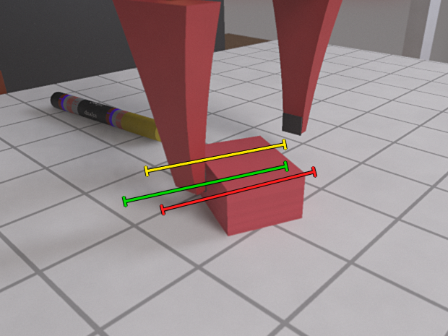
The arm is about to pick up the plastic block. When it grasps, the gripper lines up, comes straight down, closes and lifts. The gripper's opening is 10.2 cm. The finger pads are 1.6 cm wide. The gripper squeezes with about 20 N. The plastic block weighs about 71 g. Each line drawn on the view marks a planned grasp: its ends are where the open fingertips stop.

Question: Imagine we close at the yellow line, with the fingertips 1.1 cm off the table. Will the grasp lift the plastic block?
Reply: No
